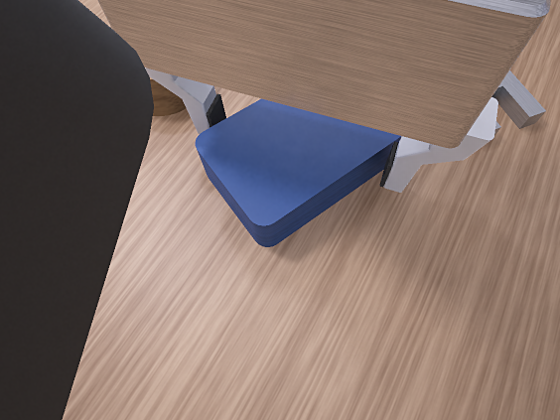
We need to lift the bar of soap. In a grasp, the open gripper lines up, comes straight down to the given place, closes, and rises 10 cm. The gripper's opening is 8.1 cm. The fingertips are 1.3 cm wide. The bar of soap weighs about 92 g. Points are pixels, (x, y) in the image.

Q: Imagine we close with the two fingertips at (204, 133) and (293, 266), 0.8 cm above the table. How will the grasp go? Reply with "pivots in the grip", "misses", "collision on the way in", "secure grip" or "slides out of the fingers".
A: secure grip
